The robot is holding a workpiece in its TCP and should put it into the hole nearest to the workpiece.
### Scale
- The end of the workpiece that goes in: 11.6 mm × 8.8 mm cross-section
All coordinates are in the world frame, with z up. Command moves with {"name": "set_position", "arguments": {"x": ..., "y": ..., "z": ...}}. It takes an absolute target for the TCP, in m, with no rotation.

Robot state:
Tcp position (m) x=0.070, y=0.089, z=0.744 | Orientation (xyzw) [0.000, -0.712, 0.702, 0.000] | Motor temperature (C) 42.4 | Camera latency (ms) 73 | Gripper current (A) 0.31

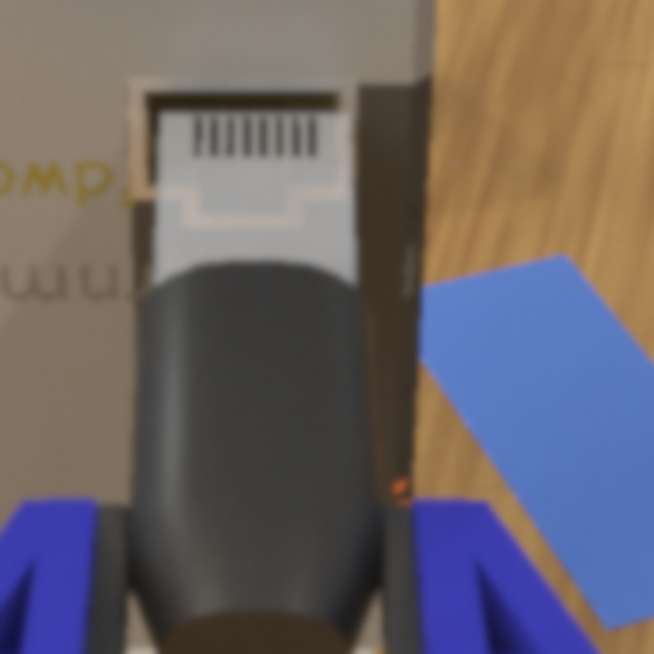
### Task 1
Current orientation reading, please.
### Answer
[0.000, -0.712, 0.702, 0.000]
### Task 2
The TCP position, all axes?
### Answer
x=0.070, y=0.089, z=0.744
